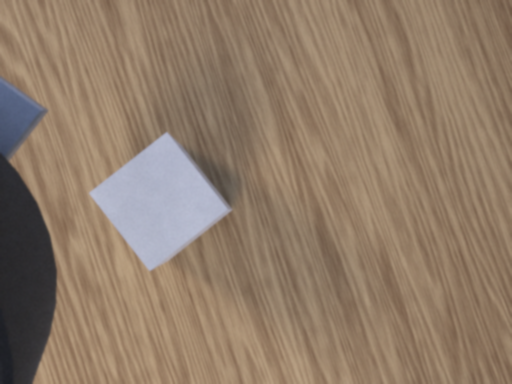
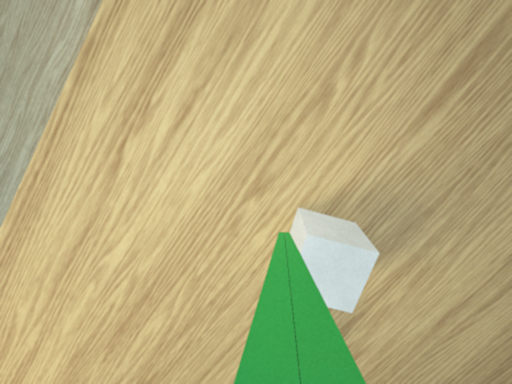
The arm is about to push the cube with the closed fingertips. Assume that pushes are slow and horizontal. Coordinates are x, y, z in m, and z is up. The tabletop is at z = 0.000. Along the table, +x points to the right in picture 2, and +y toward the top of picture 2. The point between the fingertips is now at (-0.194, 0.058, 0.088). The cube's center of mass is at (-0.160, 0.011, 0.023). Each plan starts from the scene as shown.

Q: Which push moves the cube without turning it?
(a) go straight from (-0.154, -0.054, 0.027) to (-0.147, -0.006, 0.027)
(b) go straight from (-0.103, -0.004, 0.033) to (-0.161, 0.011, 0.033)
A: (b)

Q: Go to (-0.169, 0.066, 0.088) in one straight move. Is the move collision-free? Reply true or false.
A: true

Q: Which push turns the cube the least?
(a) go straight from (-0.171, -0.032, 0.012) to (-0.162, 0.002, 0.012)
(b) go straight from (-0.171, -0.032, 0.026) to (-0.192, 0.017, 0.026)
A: (a)

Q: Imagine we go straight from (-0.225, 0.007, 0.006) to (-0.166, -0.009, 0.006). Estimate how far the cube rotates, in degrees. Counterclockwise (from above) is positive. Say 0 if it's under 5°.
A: 42

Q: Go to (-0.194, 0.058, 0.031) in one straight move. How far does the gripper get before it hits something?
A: All the way

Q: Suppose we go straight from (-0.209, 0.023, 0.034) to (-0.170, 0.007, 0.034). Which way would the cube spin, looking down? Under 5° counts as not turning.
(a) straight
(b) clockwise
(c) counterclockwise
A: c

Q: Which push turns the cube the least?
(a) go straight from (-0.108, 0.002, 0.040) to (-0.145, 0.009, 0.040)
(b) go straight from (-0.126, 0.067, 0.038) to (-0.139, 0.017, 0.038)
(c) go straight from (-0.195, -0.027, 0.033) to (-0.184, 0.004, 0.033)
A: (a)

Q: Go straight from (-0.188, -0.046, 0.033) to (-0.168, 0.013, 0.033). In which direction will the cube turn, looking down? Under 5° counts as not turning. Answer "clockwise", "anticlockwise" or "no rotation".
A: clockwise

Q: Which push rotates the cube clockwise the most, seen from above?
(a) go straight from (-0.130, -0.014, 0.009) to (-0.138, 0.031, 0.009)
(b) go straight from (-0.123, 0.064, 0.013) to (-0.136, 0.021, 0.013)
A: (b)

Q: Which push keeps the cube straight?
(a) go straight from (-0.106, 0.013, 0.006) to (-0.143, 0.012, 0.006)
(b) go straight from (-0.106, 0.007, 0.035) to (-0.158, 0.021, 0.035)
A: (a)
